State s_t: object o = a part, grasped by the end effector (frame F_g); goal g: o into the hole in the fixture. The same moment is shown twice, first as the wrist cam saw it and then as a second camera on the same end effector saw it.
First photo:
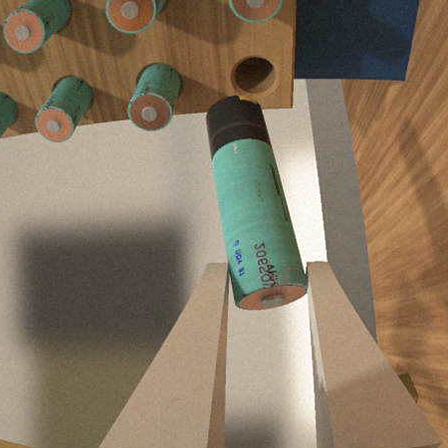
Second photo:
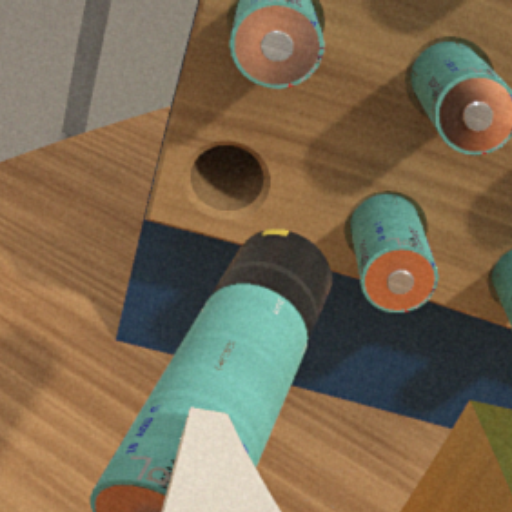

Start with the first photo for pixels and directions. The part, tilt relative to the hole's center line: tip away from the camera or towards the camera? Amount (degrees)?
Towards, 15 degrees

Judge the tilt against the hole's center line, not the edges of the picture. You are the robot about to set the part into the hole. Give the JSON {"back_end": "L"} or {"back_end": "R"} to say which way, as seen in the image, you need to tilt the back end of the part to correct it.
{"back_end": "L"}

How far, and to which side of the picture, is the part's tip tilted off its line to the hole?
7° to the left

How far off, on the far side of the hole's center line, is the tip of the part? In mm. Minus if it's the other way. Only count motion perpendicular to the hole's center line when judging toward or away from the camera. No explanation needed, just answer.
-14

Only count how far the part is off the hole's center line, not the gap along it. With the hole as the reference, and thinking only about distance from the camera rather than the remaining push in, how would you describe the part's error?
Closer to the camera than the target
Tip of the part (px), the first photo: (234, 115)
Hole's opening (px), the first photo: (255, 77)
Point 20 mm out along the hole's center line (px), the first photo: (257, 95)
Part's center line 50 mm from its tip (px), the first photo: (259, 235)
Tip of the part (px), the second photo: (284, 271)
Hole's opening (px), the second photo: (226, 181)
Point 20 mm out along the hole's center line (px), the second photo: (222, 211)
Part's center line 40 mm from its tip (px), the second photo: (221, 394)
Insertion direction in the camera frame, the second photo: [0.11, -0.68, 0.73]
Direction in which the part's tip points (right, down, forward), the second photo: [0.37, -0.68, 0.63]
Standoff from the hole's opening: 60 mm
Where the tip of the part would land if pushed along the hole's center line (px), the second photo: (281, 163)
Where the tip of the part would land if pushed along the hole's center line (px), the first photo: (234, 54)

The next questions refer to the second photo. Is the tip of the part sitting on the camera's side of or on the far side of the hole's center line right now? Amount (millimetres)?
Camera's side, 7 mm

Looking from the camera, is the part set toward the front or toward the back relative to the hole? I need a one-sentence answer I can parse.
It is set toward the front.
